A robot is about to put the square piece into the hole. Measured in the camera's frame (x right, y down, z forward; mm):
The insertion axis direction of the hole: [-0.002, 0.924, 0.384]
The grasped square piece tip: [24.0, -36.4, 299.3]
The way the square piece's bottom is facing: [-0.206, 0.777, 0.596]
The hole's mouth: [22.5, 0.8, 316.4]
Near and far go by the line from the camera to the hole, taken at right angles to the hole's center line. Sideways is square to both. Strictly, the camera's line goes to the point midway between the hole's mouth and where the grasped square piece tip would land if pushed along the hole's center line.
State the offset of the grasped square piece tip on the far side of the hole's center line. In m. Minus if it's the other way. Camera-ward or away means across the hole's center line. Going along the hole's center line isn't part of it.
-0.001

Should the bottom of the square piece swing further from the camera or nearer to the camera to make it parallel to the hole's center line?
Nearer

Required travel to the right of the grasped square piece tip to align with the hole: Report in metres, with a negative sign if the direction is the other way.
-0.002

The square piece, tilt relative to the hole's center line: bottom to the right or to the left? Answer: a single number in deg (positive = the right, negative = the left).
-13
